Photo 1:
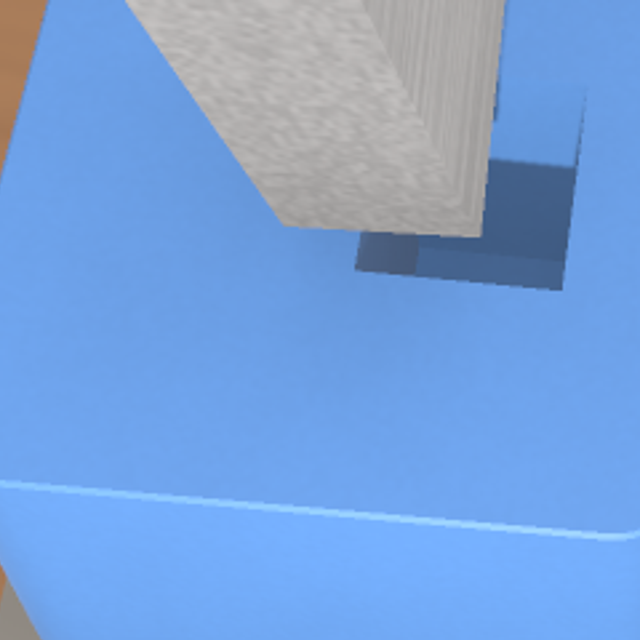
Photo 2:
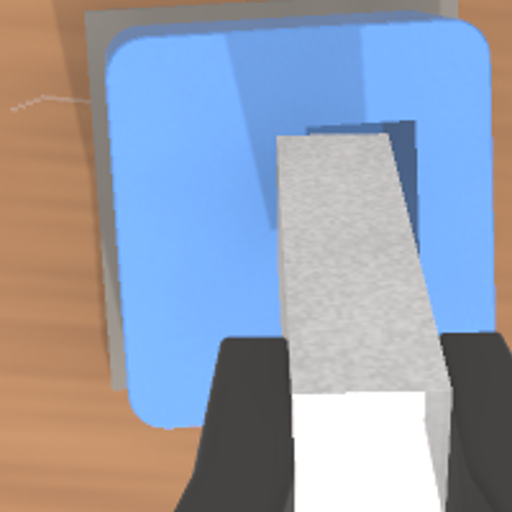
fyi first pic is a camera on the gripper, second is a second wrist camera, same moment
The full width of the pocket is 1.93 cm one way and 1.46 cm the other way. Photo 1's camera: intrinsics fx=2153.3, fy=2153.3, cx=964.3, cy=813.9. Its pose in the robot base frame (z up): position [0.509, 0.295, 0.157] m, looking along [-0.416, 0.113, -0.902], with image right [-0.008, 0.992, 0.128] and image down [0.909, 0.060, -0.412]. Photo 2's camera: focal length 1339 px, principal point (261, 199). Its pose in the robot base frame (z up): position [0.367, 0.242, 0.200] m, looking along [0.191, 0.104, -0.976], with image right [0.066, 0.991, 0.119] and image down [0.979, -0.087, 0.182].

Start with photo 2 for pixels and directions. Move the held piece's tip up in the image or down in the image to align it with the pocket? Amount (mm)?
down, 0.4 mm
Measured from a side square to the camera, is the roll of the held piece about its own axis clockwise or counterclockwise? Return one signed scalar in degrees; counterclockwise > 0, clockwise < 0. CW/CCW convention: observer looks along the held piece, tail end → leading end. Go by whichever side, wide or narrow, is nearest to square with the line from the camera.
-8
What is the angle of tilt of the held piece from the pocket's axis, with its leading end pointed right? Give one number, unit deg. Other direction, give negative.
+6
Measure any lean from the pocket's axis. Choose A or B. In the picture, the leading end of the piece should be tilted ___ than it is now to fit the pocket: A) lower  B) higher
A
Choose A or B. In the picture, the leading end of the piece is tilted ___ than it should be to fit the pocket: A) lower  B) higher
B
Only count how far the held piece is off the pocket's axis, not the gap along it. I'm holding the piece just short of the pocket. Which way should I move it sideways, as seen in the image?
Right.
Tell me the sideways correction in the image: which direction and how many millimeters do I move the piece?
Right, 5.2 mm
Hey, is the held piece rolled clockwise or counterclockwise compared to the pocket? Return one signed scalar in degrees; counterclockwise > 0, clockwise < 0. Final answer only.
-1
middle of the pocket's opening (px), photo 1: (474, 174)
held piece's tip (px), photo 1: (395, 109)
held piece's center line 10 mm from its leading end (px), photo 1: (357, 35)
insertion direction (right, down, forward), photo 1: [-0.13, 0.41, 0.90]
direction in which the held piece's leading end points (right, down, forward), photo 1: [0.00, 0.17, 0.99]
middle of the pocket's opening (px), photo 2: (363, 196)
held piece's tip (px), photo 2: (331, 201)
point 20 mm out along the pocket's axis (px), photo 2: (396, 226)
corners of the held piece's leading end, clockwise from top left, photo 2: (276, 135), (387, 133), (384, 264), (277, 266)
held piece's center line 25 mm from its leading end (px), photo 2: (345, 300)
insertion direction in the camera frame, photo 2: [-0.12, -0.18, 0.98]
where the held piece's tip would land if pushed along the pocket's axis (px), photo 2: (324, 194)
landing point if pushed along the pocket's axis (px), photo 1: (403, 160)
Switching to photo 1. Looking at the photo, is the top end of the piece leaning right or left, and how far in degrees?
Left, 10°
